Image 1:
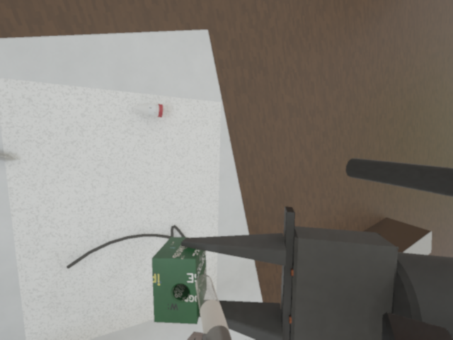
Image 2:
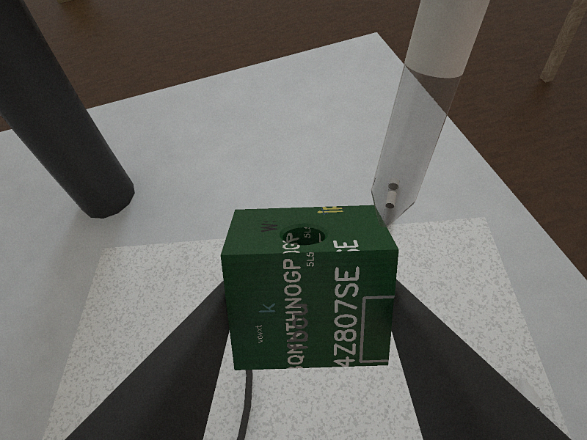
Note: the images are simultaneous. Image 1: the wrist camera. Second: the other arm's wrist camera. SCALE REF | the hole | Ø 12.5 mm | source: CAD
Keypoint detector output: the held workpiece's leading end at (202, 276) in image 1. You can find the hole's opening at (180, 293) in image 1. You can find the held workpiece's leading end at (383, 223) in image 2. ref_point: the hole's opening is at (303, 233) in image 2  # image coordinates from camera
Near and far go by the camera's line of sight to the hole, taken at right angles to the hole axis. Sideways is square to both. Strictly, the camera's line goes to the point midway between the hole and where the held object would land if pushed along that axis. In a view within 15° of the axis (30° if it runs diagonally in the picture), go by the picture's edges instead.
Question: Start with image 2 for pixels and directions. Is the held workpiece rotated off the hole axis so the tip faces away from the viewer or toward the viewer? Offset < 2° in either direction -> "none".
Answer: Away
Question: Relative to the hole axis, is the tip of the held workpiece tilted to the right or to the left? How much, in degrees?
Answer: Left, 8°
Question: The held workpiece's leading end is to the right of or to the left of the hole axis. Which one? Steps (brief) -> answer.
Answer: Tip at (383, 223), hole at (303, 233)
Gap along the axis ≈ 10.7 mm
Pushed straight in, it lands at (381, 262)
Its miss has a component of 77.3 px to the right
Scale that way ≈ 3.74 px/mm
Offset = 77.3 / 3.74 = 20.7 mm
Answer: Right
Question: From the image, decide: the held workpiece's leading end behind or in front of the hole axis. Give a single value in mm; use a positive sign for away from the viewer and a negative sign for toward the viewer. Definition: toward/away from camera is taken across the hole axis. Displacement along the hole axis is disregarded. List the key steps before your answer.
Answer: Image 2: tip at (383, 223), hole at (303, 233)
Image 1: tip at (202, 276), hole at (180, 293)
Let g be the gap along the axis, d the offset away from image 2's camera, and s the offset to the right in image 2
s ≈ 20.7 mm
In image 2 it looks 2.0 mm out along the axis: 0.9 g + 0.44 d - 0.04 s = 2.0
In image 1 it looks 8.2 mm across the axis (right is positive): -0.95 d - 0.31 s = 8.2
Solving: g = 10.7 mm, d = -15.4 mm
Answer: -15.4
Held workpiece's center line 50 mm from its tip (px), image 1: (215, 329)
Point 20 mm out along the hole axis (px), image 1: (171, 313)
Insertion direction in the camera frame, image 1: [0.08, -0.06, 1.00]
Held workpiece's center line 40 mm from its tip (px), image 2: (438, 49)
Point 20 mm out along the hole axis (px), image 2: (302, 167)
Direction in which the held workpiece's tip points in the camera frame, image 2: [-0.08, 0.75, 0.66]
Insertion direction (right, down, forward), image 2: [0.03, 0.91, 0.41]
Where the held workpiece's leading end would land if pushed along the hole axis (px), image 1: (205, 268)
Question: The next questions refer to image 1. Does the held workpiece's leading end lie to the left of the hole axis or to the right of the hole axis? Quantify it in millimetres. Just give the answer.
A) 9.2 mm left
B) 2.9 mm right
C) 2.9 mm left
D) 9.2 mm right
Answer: D
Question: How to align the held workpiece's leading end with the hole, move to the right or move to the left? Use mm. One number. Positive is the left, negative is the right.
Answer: 9.2
